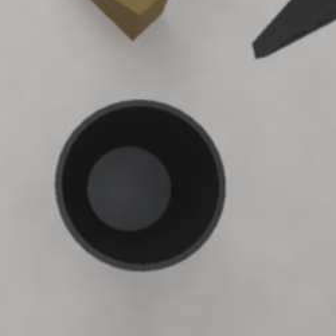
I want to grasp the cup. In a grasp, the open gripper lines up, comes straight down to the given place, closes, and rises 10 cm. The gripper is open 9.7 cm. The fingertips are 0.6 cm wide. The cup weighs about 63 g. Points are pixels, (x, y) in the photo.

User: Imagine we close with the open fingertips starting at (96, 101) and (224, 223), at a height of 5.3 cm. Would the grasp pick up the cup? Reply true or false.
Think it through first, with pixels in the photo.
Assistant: Way in: clear.
The fingers overlap it by 2.1 cm from their tips.
Width at the pads: 8.0 cm
Once gripped, the pads press on it about 20° from head-on.
Weight: about 63 g
Center of mass: (133, 186), 1.8 cm horizontally from the middle of where it's gripped
The pads can hold that.
Answer: true
